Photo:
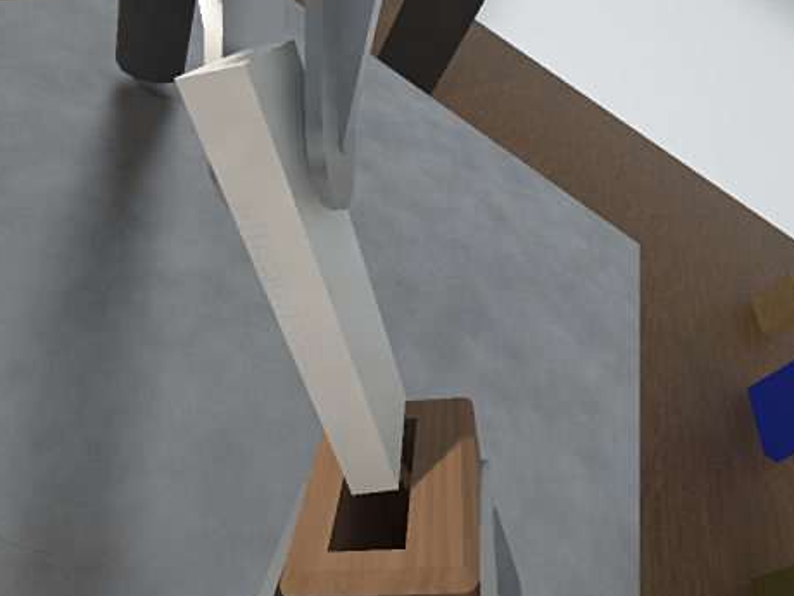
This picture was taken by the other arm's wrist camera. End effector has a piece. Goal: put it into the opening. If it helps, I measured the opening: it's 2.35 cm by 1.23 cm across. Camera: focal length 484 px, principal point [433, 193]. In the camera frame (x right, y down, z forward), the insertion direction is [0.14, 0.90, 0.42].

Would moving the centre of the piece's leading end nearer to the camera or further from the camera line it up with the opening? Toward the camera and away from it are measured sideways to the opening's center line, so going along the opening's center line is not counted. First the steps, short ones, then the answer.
Tip at [381, 441], opening at [377, 477]
Gap along the axis ≈ 2.1 mm
Pushed straight in, it lands at [383, 449]
Its miss has a component of 23.8 px further from the camera
Scale that way ≈ 4.88 px/mm
Offset = 23.8 / 4.88 = 4.9 mm
So: nearer
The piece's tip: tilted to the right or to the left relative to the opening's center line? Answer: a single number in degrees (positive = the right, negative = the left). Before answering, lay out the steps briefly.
Tip at [381, 441]
50 mm back along its center line: [294, 199]
If it were straight, that would be at [316, 195]
The difference has a component of 22.0 px to the left
At about 7.39 px/mm, that's 22.0 / 7.39 = 3.0 mm
Its rear end leans asin(3.0 / 50) = 3° that way, so its tip points to the right
So: 3
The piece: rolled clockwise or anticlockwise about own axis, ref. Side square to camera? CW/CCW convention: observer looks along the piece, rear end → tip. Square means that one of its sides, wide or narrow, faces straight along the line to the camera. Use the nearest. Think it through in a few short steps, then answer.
Across its tip, its midline runs from [360, 443] to [402, 438]
Square to the camera, that would run from [361, 451] to [401, 431]
So it's rolled about 23° clockwise
So: clockwise
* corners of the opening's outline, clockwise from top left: [355, 421], [416, 418], [405, 549], [327, 552]
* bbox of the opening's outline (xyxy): [327, 418, 416, 552]
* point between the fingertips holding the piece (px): [288, 209]
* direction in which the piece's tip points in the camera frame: [0.20, 0.89, 0.41]
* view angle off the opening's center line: 37°
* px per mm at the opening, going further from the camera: 5.2
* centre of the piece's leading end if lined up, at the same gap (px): [374, 469]
